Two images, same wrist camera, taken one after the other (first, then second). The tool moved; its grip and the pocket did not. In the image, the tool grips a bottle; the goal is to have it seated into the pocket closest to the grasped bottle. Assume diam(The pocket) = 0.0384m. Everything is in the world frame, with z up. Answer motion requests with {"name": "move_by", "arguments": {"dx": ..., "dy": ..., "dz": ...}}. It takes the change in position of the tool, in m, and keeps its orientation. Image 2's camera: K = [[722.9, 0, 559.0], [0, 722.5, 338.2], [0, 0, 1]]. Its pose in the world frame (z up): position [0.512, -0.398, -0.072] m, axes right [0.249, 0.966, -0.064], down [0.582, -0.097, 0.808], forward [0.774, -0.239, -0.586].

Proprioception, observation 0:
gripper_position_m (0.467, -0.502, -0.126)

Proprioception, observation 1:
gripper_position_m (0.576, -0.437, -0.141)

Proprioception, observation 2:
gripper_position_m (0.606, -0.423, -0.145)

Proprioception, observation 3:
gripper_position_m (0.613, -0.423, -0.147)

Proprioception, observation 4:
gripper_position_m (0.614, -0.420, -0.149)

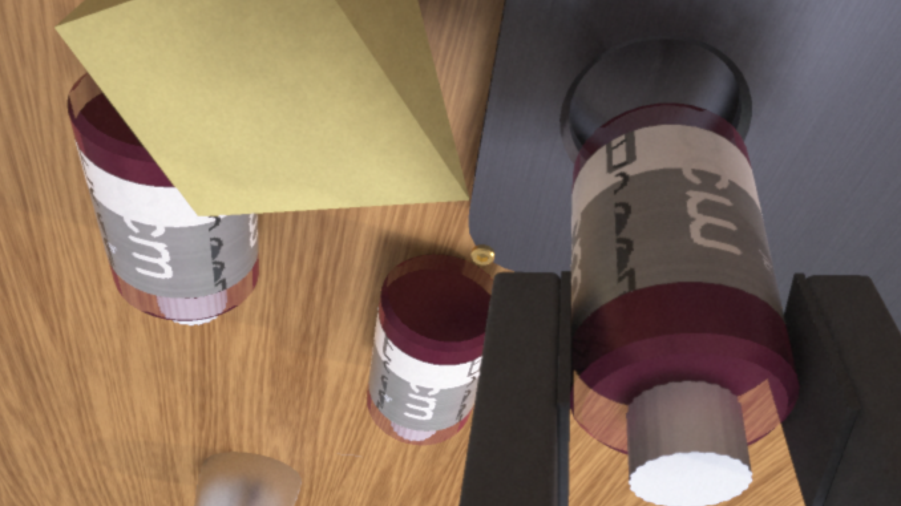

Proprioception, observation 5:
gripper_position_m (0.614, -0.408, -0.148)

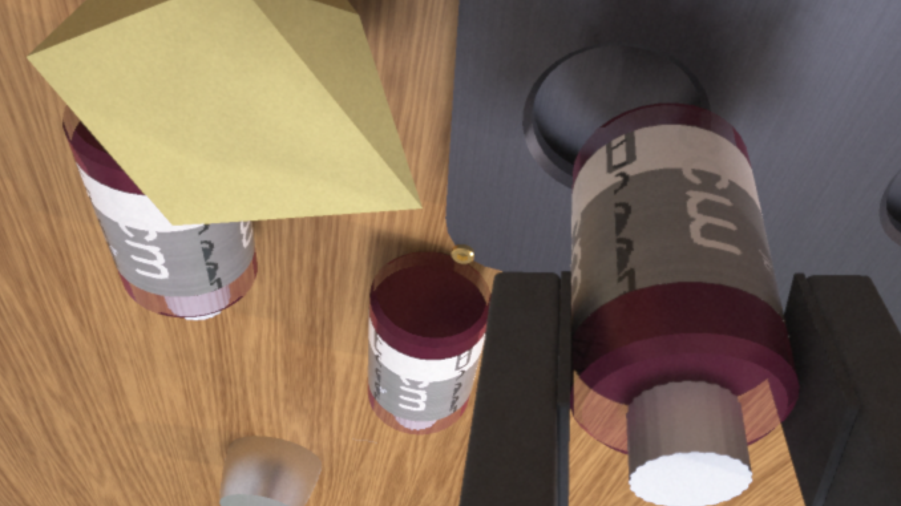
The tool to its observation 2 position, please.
{"name": "move_by", "arguments": {"dx": -0.008, "dy": -0.015, "dz": 0.003}}
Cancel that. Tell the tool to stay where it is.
{"name": "move_by", "arguments": {"dx": 0.000, "dy": 0.000, "dz": 0.000}}
